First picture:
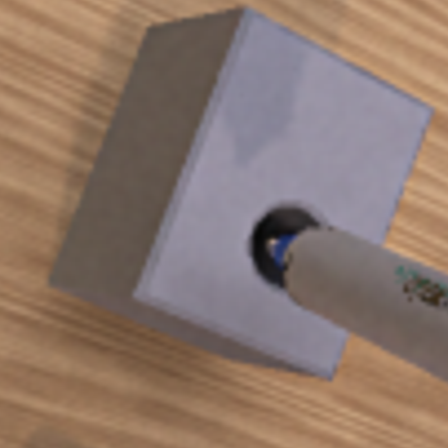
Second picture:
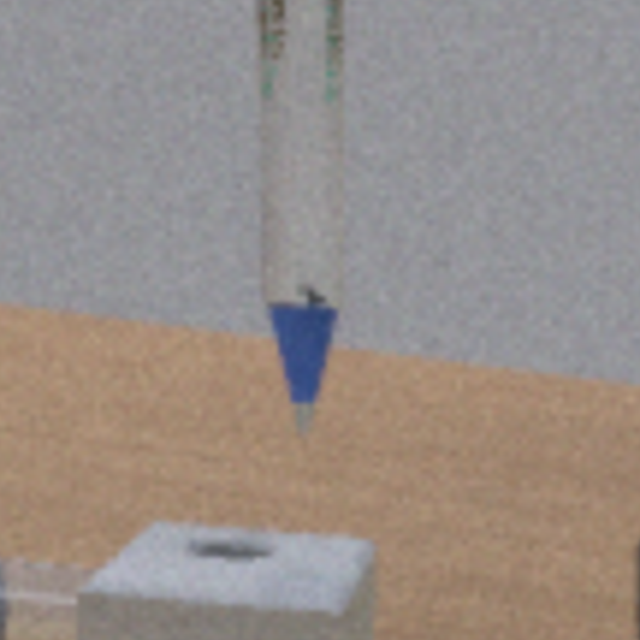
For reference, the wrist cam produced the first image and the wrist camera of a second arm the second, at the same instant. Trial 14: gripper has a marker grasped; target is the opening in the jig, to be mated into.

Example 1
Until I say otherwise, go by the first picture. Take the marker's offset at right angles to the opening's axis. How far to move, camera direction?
10.6 mm away from the camera.
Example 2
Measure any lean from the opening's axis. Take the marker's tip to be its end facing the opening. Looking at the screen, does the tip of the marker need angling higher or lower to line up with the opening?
Lower
